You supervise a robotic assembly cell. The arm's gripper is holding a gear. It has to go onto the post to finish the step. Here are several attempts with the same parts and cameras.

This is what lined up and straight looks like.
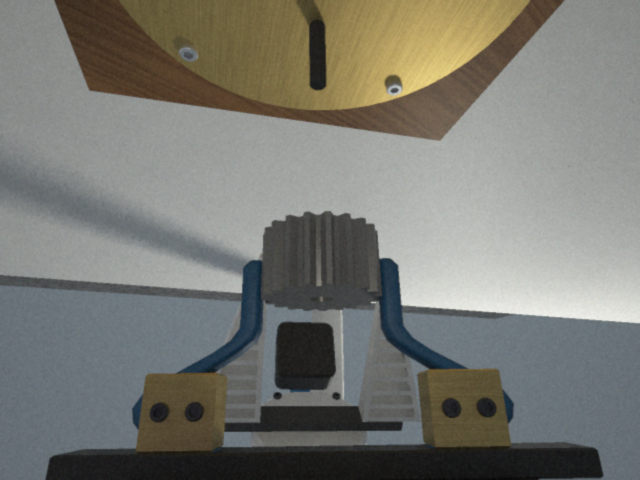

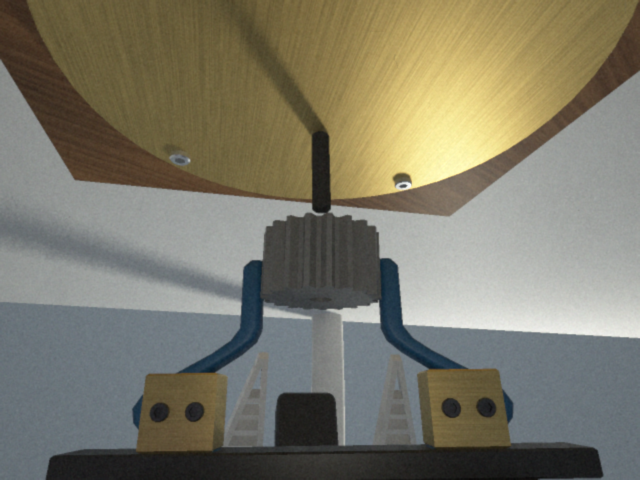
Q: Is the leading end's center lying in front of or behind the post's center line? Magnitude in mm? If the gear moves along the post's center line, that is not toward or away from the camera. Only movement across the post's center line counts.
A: 3.3 mm in front
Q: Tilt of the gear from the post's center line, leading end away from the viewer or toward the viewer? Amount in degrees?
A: 1° toward
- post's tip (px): (321, 210)

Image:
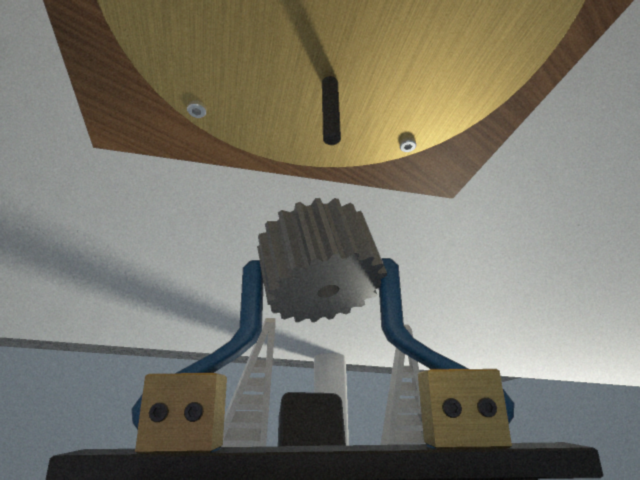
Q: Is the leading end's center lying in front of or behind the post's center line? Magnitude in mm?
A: 6.0 mm behind
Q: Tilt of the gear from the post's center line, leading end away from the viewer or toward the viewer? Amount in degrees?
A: 9° away
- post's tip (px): (332, 140)

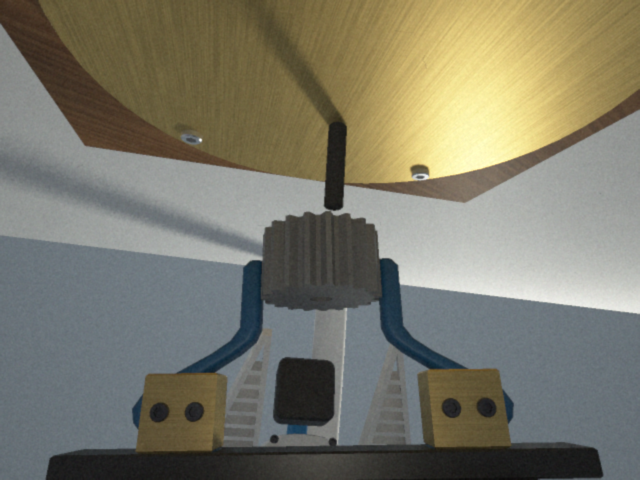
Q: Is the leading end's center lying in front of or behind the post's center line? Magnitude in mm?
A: 1.1 mm in front
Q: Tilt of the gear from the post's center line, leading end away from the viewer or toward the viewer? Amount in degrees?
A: 7° away
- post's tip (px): (333, 208)

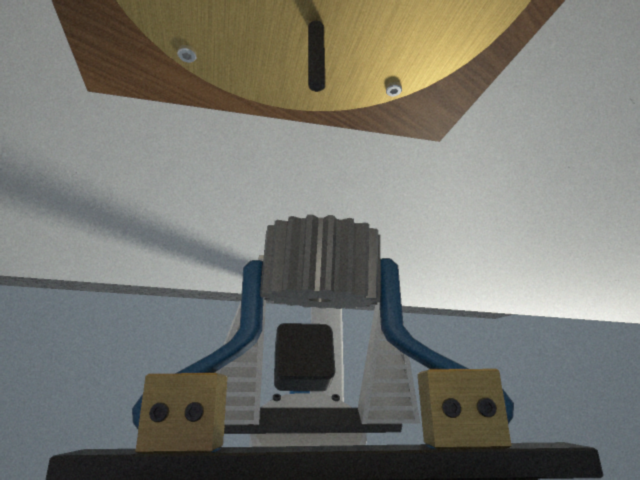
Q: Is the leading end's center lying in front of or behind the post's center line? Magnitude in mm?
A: 0.1 mm in front
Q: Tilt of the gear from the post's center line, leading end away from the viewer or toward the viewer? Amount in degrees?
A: 4° toward
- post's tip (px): (316, 87)

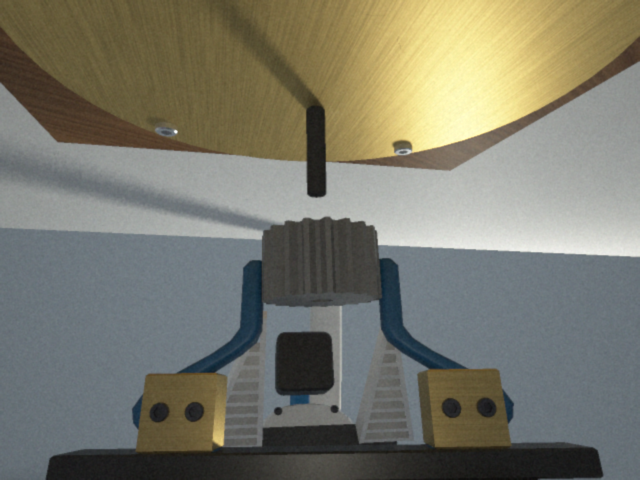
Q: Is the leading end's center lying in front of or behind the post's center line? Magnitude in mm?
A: 1.1 mm in front
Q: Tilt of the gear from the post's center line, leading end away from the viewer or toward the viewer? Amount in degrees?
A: 6° away
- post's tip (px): (316, 195)
